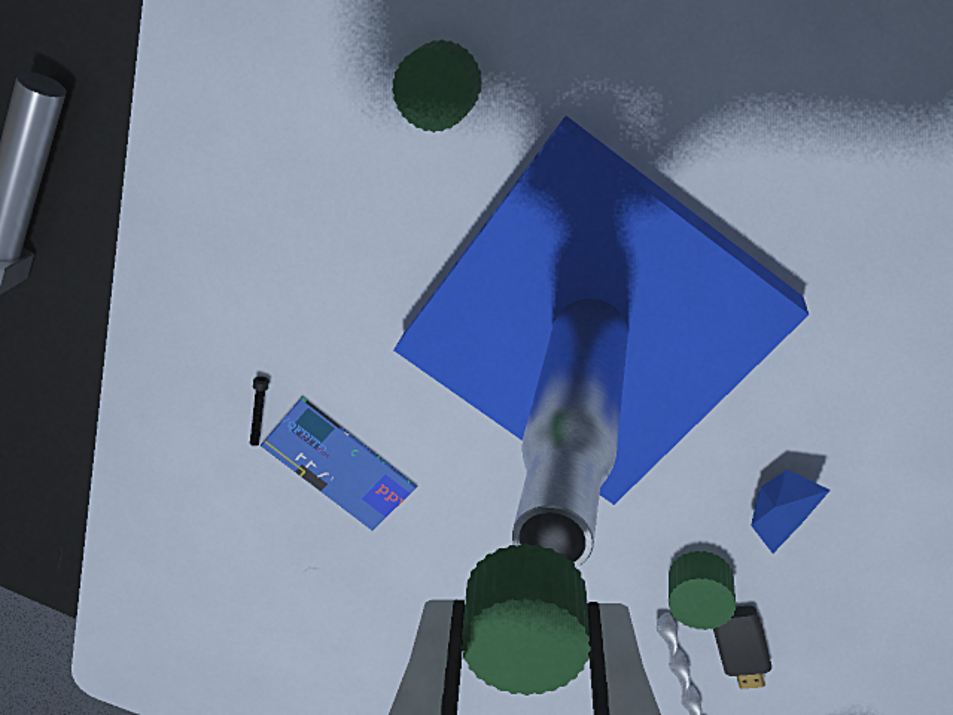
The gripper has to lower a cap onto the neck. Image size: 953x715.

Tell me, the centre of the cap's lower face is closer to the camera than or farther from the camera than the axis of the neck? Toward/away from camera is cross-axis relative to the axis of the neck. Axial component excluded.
Closer

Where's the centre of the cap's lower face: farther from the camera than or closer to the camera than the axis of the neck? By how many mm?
Closer, 1 mm
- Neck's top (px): (552, 540)
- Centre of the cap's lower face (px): (526, 591)
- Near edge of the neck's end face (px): (558, 507)
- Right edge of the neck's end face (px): (592, 548)
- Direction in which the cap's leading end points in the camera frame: [0.05, -0.46, 0.89]
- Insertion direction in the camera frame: [0.18, -0.45, 0.87]
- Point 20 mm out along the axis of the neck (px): (537, 619)
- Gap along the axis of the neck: 16 mm
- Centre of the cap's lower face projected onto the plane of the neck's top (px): (538, 531)
